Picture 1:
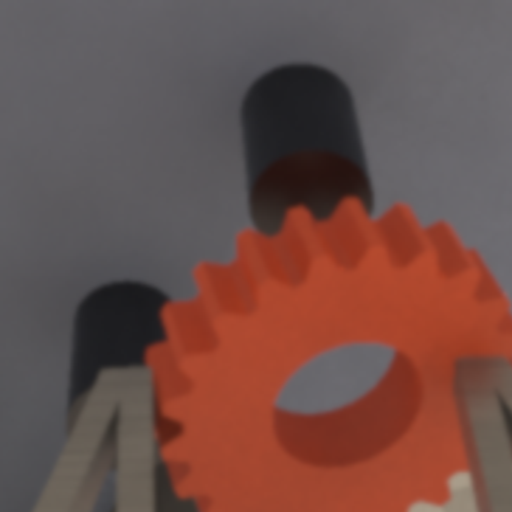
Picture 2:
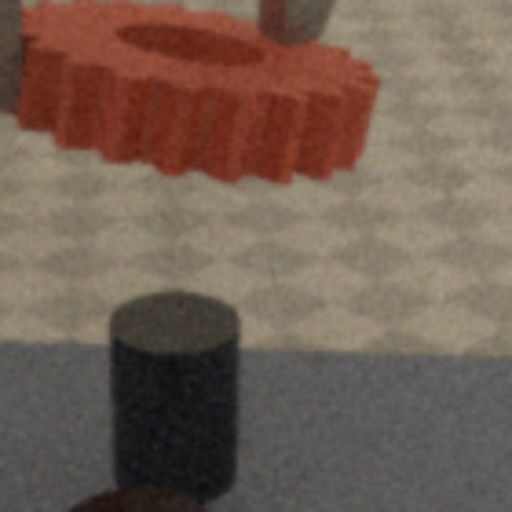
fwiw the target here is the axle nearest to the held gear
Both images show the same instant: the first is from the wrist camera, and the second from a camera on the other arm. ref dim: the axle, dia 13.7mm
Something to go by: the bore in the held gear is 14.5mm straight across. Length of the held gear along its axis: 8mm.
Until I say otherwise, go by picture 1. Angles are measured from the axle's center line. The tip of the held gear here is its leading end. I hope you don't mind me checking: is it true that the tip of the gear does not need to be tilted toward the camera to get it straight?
Yes
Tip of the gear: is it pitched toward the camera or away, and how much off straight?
Toward, 2.1°
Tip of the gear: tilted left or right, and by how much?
Left by 11.6°
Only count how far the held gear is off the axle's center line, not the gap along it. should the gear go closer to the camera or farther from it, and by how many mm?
closer to the camera, 1.7 mm
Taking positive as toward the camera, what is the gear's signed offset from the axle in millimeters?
-1.7 mm
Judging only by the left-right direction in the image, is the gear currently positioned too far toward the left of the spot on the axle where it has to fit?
Yes
